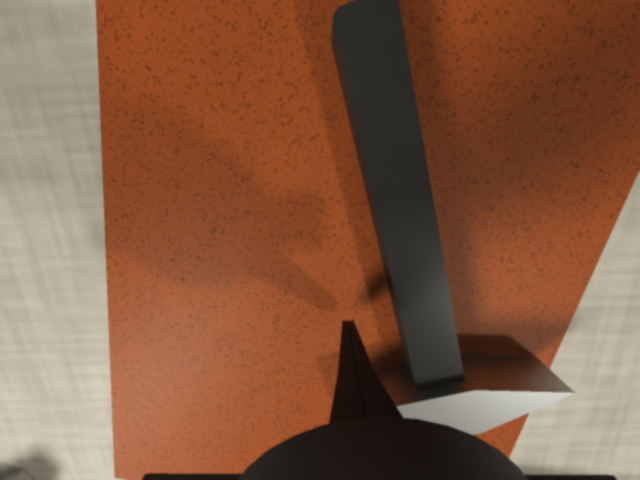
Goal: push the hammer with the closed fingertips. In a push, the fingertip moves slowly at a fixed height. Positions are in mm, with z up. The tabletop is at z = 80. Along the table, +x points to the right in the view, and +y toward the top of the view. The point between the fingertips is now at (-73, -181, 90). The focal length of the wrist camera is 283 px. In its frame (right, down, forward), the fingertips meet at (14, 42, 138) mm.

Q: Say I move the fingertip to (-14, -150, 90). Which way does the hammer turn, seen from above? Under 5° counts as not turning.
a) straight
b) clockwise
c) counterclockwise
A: b
